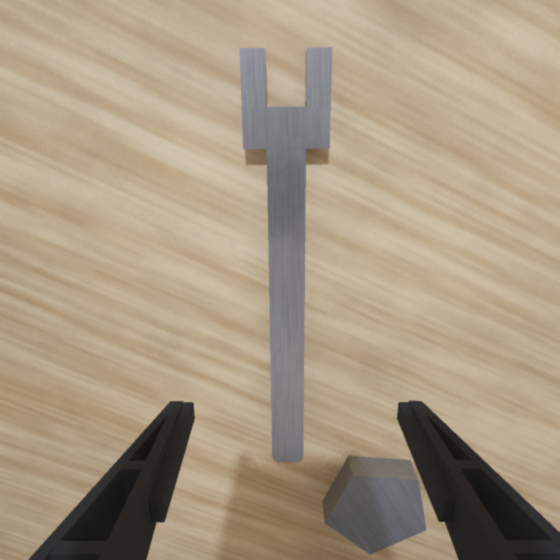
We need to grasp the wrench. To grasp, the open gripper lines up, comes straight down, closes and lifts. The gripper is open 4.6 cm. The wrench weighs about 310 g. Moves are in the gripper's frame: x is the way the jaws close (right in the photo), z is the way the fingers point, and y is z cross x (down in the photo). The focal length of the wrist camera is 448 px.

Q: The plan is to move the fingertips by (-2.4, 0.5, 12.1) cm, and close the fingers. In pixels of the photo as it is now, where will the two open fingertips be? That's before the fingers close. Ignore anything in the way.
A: (191, 272) and (285, 271)

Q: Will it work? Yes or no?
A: No

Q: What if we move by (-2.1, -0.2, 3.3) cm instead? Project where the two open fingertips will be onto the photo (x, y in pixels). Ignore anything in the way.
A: (144, 336) and (299, 336)

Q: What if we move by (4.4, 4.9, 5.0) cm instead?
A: (345, 441) and (470, 441)

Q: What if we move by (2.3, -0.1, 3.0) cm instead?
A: (292, 346) and (451, 346)

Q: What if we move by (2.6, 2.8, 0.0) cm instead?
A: (305, 506) and (491, 506)

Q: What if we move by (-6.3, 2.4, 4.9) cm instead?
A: (43, 384) and (175, 383)

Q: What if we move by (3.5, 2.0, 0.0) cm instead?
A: (344, 481) and (534, 481)

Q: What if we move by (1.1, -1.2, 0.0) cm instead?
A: (243, 363) and (453, 363)
